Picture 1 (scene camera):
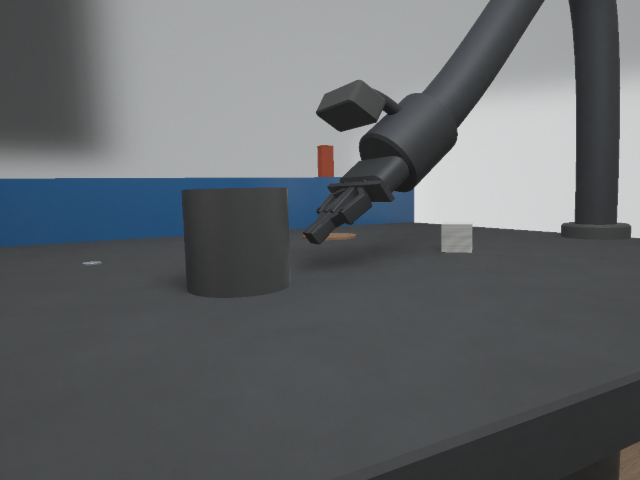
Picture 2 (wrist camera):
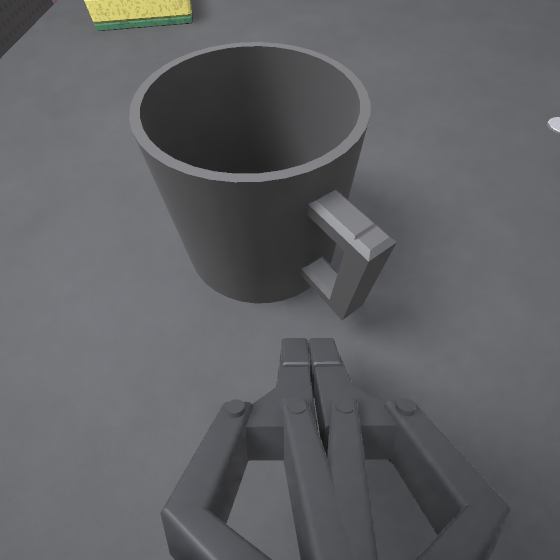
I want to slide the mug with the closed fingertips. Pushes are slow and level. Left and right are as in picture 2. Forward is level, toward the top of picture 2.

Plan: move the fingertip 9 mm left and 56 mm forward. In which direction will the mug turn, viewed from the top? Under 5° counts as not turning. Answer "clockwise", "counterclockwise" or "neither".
neither
